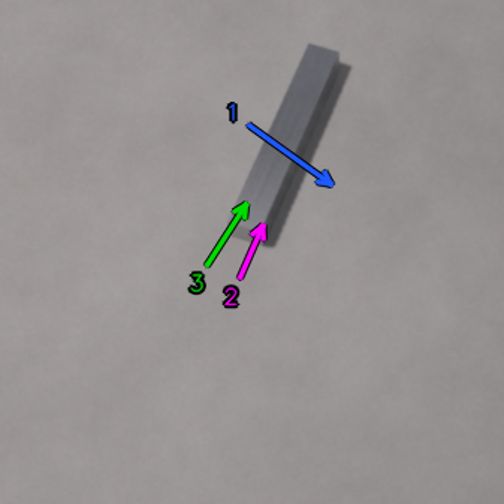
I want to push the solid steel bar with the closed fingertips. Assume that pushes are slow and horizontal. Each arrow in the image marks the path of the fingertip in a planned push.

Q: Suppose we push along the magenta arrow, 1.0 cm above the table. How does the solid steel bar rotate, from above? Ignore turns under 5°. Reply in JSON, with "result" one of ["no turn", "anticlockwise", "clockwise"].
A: {"result": "no turn"}
